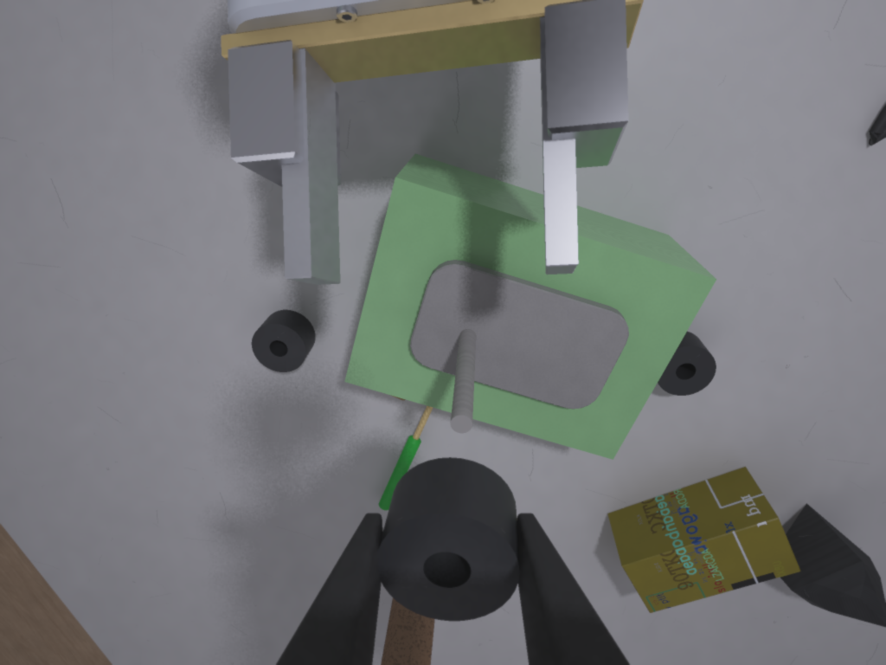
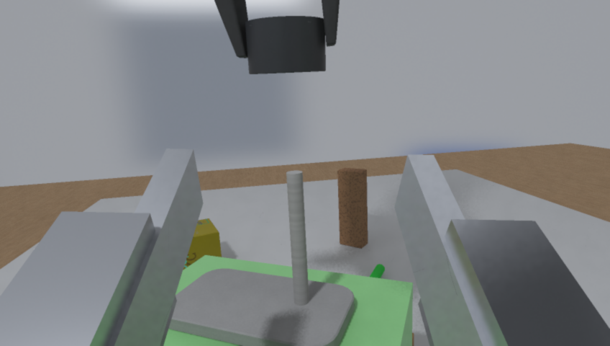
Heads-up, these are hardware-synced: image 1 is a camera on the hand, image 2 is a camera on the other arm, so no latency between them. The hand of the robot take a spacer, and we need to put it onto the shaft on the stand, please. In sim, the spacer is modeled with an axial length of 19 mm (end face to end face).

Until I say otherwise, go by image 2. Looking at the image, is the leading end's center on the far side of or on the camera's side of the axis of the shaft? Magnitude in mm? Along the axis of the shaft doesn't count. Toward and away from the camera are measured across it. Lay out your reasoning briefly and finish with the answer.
Image 2: leading end at (287, 72), shaft at (294, 172)
Image 1: leading end at (453, 508), shaft at (461, 424)
Let g be the gap along the axis, d the offset away from image 2's camera, and s the offset to the right in image 2
s ≈ -0.5 mm
In image 2 it looks 39.8 mm out along the axis: 0.98 g + 0.2 d = 39.8
In image 1 it looks 20.5 mm out along the axis: 0.59 g + 0.79 d + 0.13 s = 20.5
Solving: g = 41.6 mm, d = -5.1 mm
=> Camera's side, 5.1 mm
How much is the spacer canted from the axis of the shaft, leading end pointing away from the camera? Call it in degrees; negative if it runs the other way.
3
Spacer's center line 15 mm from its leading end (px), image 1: (448, 555)
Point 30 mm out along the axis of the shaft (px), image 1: (456, 490)
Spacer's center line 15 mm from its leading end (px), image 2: (285, 32)
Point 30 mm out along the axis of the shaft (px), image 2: (290, 102)
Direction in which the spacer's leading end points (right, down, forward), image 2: [0.04, 0.96, 0.27]
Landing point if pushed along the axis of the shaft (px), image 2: (293, 174)
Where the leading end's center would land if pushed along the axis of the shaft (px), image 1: (461, 410)
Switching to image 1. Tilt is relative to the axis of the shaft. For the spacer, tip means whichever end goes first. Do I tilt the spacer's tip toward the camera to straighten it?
Yes.
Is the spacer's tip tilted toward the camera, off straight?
No.
